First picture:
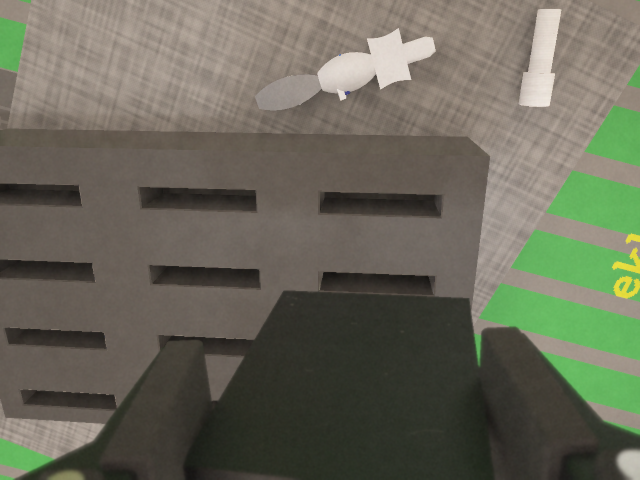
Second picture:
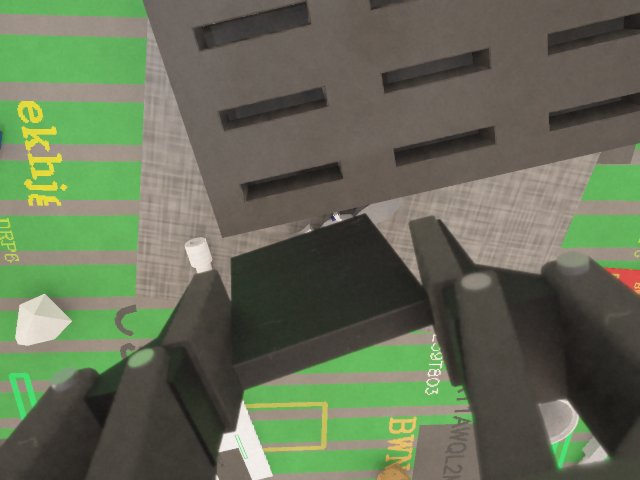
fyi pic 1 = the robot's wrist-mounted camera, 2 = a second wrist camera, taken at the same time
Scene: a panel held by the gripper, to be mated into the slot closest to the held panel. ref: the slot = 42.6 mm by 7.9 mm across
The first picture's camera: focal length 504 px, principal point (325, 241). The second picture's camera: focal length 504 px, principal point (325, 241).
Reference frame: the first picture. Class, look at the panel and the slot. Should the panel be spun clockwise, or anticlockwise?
clockwise
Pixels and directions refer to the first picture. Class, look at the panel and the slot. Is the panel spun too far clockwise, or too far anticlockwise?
anticlockwise
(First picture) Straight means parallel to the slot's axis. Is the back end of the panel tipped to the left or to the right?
left
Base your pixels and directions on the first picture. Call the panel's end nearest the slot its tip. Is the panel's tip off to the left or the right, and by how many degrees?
The right, 7°
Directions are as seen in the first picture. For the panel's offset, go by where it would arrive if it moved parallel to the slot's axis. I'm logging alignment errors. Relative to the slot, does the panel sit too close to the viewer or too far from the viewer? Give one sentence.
It sits too far from the viewer.
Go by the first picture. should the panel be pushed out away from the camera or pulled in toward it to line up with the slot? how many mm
pulled in toward the camera, 2.9 mm
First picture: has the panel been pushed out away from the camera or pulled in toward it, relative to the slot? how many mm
pushed out away from the camera, 2.9 mm
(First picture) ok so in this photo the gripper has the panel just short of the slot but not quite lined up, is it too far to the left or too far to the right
too far to the left
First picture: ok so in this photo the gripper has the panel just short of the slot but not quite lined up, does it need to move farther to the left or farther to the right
farther to the right
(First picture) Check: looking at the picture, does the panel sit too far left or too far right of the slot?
Too far left
